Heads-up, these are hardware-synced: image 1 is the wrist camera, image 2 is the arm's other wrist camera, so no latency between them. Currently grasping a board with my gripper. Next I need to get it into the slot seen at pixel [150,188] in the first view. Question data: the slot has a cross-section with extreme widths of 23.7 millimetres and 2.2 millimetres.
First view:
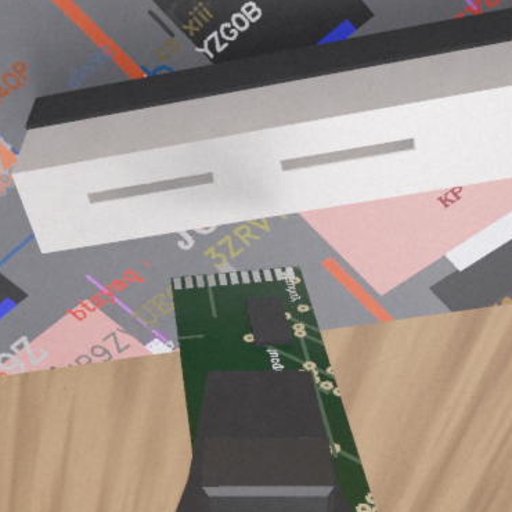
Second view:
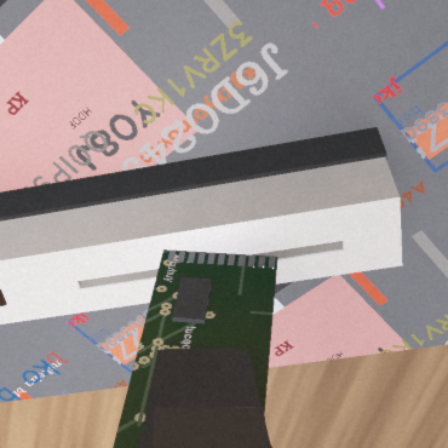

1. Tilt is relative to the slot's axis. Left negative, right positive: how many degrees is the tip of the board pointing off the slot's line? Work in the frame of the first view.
-7°
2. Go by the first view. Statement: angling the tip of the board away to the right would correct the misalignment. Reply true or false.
true
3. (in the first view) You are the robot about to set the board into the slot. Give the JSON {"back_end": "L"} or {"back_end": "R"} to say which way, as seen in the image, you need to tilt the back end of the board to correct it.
{"back_end": "L"}
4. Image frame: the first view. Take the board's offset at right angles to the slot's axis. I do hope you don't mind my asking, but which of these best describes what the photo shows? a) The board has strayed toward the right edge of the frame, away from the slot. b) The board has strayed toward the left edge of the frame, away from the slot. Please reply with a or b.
a
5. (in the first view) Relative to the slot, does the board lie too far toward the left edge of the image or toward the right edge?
It lies too far toward the right edge.
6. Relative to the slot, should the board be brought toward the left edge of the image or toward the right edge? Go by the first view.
It should be brought toward the left edge.
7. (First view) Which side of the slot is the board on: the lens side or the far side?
the far side
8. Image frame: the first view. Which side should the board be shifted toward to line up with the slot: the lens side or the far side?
the lens side
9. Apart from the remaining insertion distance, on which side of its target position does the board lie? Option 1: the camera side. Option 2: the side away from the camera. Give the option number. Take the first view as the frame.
2
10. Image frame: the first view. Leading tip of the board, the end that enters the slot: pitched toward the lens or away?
Away
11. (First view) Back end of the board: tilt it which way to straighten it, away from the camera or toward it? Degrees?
Away from the camera, 2°
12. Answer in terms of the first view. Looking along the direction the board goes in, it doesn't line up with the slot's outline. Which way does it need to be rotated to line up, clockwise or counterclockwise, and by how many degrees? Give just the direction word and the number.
counterclockwise 10
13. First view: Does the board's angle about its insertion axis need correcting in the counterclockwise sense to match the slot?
Yes.
